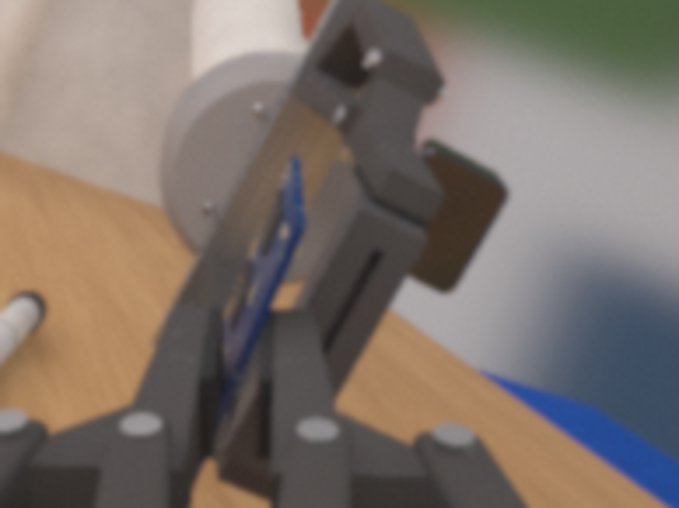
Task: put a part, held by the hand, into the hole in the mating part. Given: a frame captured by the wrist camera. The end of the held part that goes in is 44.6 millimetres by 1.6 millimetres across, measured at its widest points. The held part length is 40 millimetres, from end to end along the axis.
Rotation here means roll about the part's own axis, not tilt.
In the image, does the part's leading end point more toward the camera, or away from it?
away

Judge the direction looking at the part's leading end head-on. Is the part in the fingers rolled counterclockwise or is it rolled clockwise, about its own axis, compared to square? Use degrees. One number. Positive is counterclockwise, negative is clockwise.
21

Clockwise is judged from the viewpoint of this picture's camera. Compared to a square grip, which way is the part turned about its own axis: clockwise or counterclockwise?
clockwise

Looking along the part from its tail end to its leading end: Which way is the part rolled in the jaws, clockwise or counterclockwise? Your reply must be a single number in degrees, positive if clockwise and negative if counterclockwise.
21
